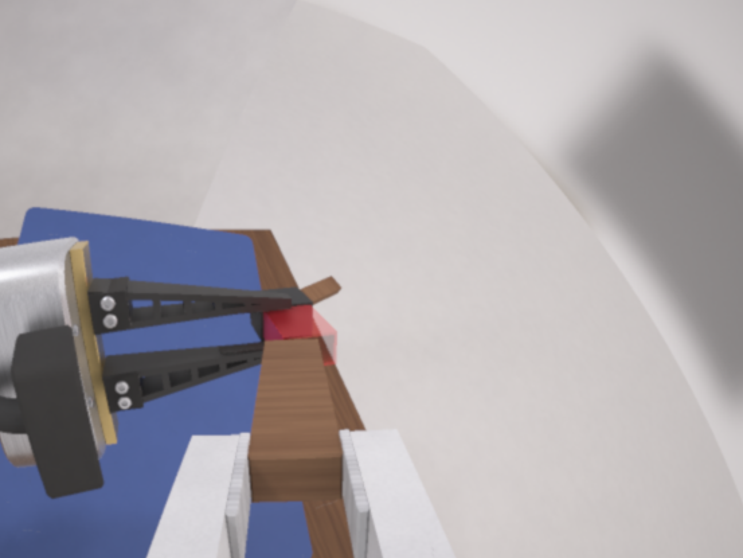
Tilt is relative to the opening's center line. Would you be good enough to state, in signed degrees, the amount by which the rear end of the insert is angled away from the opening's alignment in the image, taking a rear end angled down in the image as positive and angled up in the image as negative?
-7°

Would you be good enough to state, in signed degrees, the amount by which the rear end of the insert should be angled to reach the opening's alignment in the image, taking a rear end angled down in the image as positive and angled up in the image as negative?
+7°

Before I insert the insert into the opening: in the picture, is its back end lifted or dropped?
Lifted

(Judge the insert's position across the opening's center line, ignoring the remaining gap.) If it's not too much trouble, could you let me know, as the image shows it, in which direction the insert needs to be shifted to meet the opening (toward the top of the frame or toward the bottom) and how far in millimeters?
Toward the bottom of the frame, 4.3 mm

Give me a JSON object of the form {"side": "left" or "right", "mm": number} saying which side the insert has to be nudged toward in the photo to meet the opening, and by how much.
{"side": "right", "mm": 11.1}

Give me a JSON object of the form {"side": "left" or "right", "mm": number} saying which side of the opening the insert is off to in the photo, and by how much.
{"side": "left", "mm": 11.1}

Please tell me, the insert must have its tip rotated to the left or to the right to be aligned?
To the left.

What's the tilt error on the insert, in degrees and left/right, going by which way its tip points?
15° right
